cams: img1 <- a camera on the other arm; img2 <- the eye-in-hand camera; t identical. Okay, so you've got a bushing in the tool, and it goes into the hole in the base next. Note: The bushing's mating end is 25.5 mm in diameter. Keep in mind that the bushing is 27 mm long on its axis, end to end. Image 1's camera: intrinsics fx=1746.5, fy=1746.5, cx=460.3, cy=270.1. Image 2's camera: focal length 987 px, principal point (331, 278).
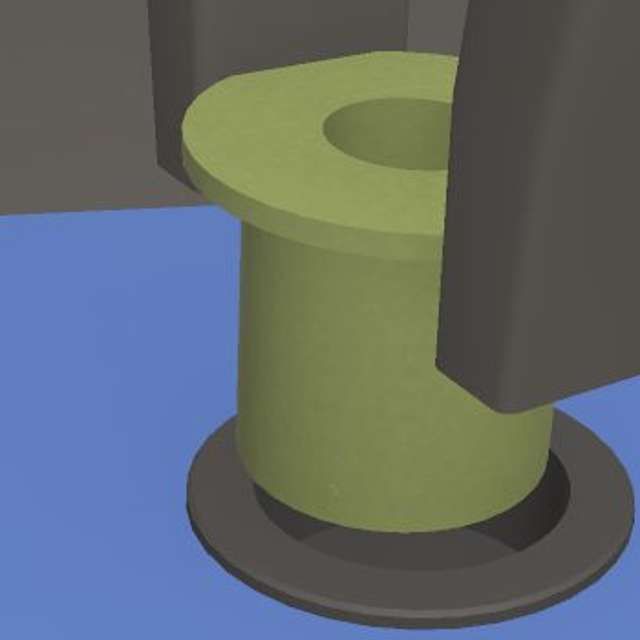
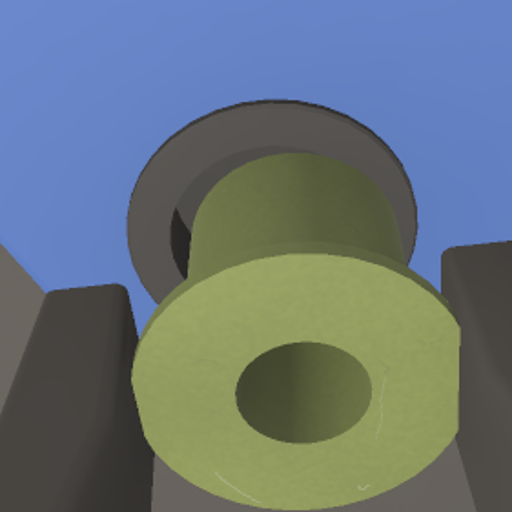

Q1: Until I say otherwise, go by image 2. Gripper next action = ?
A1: Tilt the bushing's rear end 2° right, pivoting on its leading end. Move the bushing 2.5 mm left. Then push it straight in.
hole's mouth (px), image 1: (412, 478)
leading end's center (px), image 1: (393, 440)
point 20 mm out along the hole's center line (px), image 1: (423, 256)
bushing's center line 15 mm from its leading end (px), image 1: (404, 278)
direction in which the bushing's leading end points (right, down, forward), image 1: [-0.08, 0.89, 0.46]
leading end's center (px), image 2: (295, 244)
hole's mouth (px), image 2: (274, 237)
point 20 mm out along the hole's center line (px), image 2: (284, 338)
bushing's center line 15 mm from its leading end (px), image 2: (299, 319)
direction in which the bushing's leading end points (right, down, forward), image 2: [-0.06, -0.58, 0.81]
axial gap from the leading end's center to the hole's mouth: 2.5 mm
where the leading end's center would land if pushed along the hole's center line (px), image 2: (294, 233)
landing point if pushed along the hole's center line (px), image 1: (391, 465)
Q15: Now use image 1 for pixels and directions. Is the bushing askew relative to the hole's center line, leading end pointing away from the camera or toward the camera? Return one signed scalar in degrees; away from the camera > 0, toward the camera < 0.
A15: 2
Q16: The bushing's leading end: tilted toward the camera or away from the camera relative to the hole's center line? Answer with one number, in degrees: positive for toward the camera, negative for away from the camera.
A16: -2
